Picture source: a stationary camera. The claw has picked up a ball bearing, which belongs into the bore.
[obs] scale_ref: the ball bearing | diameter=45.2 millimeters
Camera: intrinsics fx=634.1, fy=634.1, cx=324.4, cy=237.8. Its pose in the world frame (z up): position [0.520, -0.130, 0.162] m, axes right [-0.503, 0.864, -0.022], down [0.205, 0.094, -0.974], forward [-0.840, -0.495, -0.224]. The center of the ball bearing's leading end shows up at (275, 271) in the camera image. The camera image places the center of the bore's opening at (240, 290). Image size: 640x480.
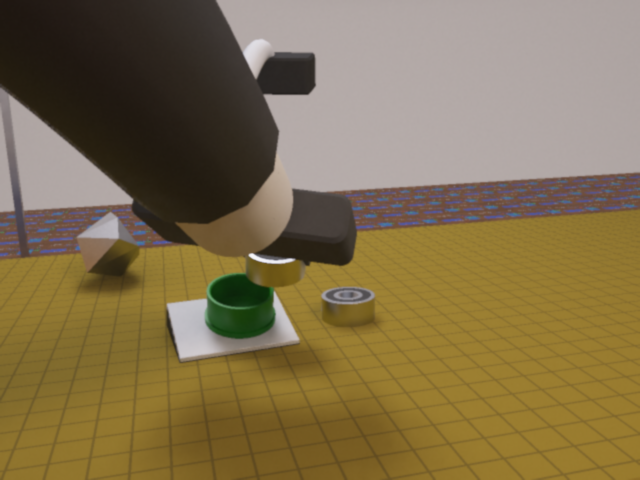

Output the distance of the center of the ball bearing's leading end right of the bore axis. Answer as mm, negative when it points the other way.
26.1

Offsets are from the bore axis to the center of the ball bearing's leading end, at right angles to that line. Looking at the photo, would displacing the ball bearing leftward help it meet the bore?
Yes

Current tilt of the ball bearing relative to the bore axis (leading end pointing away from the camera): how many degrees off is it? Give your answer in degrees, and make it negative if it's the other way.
0

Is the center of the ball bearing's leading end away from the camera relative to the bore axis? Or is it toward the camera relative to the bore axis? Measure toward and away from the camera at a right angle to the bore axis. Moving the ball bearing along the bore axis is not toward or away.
toward

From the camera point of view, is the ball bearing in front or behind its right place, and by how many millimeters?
In front, 4.3 mm

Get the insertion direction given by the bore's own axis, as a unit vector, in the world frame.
[-0.17, -0.21, -0.96]

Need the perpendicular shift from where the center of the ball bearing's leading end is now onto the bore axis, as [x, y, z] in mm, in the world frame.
[11.8, -23.5, 2.9]

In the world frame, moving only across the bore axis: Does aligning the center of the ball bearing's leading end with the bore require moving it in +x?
yes

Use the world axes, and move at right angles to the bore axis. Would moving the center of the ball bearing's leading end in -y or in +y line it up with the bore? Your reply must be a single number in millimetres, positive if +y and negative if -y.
-23.5

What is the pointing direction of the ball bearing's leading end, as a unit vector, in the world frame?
[-0.18, -0.18, -0.97]
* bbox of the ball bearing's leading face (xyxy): [245, 257, 305, 287]
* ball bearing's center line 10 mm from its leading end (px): (275, 260)
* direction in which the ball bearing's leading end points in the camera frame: [-0.05, 0.89, 0.46]
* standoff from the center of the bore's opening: 19.9 mm
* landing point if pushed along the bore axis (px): (274, 293)
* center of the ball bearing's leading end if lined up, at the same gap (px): (240, 267)
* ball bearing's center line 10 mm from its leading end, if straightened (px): (275, 260)
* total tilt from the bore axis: 1°
